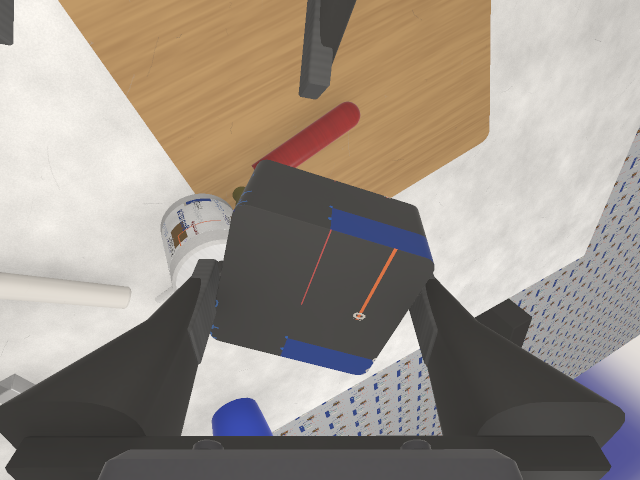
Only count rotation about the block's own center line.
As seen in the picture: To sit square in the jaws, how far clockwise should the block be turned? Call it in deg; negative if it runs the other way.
-16

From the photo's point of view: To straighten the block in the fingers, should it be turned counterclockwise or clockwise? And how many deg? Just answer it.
16 degrees counterclockwise

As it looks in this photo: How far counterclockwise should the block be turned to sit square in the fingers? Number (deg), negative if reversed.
16

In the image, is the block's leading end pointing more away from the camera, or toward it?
Away
